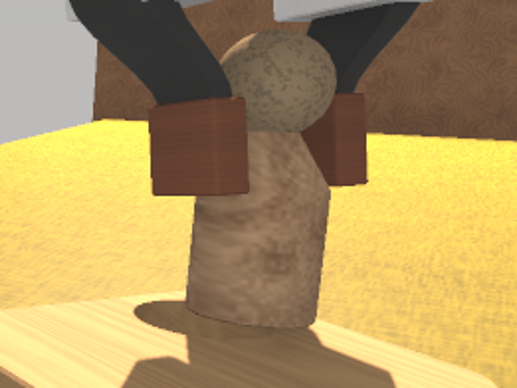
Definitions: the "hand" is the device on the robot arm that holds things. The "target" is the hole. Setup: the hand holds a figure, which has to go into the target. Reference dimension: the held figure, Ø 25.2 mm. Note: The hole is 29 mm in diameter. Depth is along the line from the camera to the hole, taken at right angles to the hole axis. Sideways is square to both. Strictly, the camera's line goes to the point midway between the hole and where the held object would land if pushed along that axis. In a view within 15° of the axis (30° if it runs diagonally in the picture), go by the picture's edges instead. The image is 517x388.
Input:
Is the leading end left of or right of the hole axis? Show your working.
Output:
Leading end at [248, 313], hole at [203, 318]
Gap along the axis ≈ 2.2 mm
Pushed straight in, it lands at [247, 323]
Its miss has a component of 44.2 px right
Scale that way ≈ 5.12 px/mm
Offset = 44.2 / 5.12 = 8.6 mm
Final answer: Right
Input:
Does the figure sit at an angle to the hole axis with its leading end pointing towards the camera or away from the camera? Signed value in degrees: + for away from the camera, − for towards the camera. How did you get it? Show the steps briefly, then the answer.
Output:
If it were straight, the figure would be seen about 75° from end-on
It's seen about 77° from end-on
Its top leans 77 - 75 = 2° away from the camera, so its leading end points towards the camera
Final answer: -2
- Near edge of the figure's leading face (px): [248, 326]
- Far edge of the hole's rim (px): [206, 301]
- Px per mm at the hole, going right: 5.0
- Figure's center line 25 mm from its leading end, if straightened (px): [259, 200]
